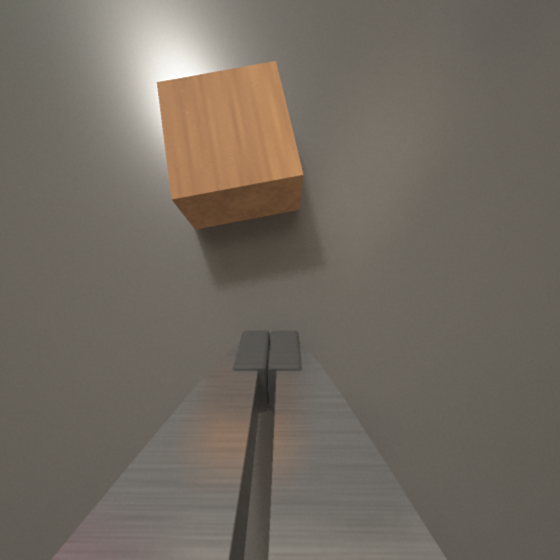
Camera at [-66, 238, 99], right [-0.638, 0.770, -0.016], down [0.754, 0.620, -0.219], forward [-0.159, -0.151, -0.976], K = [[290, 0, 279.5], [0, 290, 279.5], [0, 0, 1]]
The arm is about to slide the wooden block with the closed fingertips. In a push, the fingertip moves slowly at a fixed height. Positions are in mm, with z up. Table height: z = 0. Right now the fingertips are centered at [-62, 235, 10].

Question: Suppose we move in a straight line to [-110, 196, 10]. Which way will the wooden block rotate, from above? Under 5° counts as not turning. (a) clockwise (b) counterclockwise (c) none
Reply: b

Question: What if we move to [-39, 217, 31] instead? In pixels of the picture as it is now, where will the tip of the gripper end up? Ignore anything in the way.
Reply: [137, 381]

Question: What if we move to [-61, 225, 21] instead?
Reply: [234, 329]

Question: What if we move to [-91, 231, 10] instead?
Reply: [319, 270]

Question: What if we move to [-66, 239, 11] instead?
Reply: [288, 347]

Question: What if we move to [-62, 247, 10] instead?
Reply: [300, 375]
